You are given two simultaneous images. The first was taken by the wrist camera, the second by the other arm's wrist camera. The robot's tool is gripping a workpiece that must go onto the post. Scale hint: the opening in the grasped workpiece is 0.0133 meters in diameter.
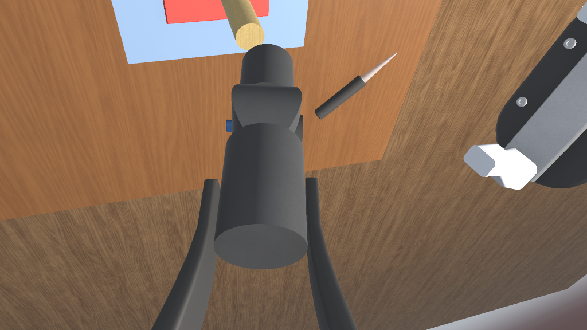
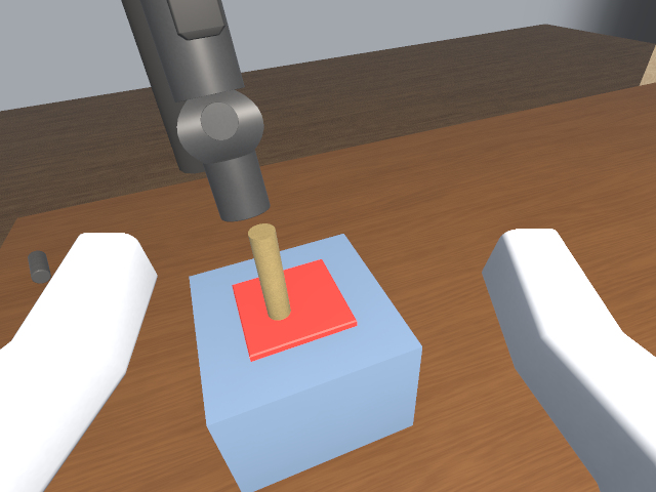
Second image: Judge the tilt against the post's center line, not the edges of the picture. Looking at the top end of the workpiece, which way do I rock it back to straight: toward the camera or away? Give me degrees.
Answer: Toward the camera, 15°
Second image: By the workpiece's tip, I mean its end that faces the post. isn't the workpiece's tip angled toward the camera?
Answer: yes
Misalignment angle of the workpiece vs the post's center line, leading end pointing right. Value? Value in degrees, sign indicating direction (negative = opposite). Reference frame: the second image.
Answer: 3
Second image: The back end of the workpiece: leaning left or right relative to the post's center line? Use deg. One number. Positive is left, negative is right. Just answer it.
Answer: 3
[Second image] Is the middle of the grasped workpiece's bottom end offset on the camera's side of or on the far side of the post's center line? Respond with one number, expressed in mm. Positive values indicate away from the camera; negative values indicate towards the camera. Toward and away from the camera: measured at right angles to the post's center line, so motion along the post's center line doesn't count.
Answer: -4.7
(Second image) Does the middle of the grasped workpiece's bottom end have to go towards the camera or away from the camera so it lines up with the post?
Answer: away
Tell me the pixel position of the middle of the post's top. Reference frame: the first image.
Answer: [250, 37]
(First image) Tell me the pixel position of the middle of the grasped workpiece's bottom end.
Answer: [267, 65]
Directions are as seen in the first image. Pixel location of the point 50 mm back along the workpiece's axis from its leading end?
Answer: [264, 154]
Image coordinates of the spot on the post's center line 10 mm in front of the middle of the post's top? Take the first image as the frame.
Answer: [255, 49]
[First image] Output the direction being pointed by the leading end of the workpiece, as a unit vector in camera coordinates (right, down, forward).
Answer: [-0.01, -0.77, 0.64]
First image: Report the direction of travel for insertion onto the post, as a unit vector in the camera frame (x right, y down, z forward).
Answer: [-0.28, -0.73, 0.63]
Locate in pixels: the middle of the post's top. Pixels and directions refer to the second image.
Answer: [261, 231]
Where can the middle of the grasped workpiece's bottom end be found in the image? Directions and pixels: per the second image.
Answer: [246, 212]
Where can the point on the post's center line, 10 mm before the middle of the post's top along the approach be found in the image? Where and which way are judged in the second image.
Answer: [257, 213]
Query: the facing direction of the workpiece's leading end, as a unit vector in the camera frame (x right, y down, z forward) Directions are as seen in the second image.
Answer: [0.20, 0.89, 0.40]
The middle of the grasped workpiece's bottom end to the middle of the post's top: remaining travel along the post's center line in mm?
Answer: 14.8 mm
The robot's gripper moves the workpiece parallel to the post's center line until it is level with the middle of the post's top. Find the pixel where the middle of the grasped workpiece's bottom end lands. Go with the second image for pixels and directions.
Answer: [252, 239]
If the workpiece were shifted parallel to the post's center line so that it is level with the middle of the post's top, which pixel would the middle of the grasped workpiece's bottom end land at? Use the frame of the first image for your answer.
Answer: [259, 46]
